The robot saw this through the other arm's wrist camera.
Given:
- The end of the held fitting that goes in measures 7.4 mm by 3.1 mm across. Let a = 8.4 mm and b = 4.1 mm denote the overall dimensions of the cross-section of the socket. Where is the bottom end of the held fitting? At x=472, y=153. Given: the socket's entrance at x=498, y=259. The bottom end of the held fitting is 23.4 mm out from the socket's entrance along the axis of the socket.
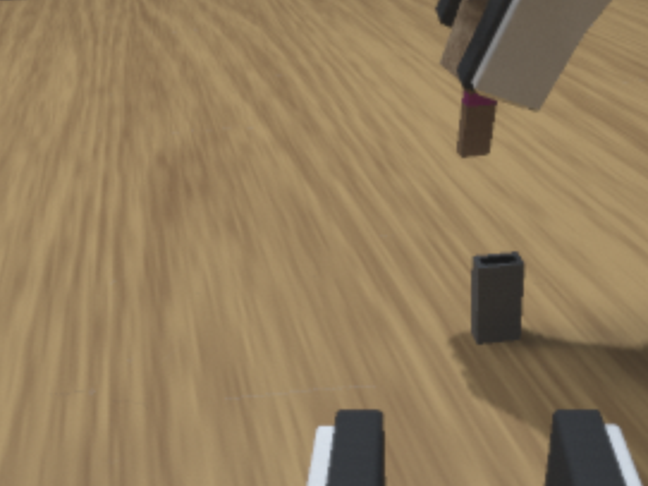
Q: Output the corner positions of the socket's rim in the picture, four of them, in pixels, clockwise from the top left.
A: x=479, y=257, x=512, y=254, x=517, y=261, x=483, y=265
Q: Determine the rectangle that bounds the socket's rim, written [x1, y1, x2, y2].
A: [479, 254, 517, 265]
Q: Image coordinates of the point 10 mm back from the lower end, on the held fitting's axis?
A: x=478, y=108
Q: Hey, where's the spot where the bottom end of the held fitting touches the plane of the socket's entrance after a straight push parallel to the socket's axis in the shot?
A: x=471, y=251
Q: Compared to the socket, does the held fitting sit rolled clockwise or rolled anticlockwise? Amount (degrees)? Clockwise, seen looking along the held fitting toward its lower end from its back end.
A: Hard to tell from this view: somewhere between 2° clockwise and 33° anticlockwise. I'd look again from closer, or from another side.
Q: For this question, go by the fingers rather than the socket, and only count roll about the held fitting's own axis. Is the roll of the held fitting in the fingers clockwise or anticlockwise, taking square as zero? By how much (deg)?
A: Hard to tell from this view: somewhere between 11° clockwise and 23° anticlockwise. I'd look again from closer, or from another side.
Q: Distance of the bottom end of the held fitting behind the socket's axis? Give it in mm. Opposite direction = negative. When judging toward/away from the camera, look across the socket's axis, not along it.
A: +4.5
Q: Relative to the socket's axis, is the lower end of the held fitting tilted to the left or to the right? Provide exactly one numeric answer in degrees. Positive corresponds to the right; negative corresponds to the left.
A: -6
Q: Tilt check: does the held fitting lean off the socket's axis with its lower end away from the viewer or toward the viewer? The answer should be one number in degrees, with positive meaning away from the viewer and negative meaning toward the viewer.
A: +5
